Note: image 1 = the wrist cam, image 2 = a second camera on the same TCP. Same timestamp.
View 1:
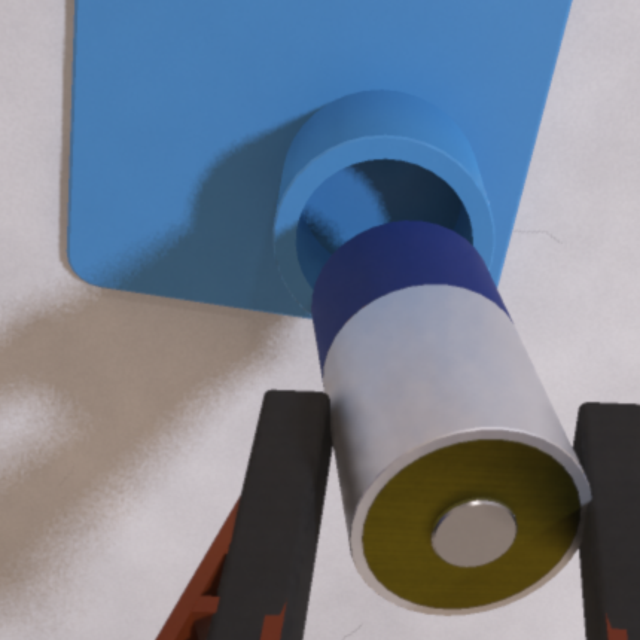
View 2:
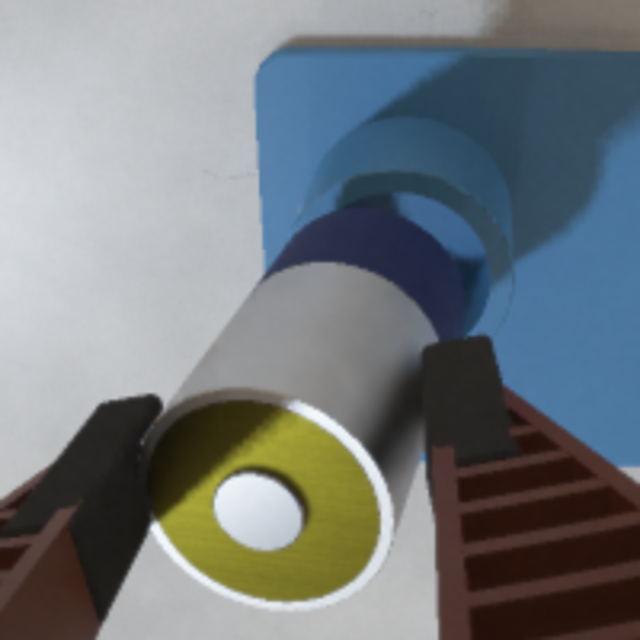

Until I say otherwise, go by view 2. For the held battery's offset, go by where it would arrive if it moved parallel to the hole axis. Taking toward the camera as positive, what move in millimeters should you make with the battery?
-3.2 mm

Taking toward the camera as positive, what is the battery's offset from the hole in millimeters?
3.2 mm

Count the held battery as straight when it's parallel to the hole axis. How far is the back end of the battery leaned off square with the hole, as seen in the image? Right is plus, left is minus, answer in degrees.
-7.2°

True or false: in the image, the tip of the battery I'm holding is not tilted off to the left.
True

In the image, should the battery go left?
No

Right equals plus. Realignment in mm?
4.2 mm

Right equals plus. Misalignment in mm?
-4.2 mm
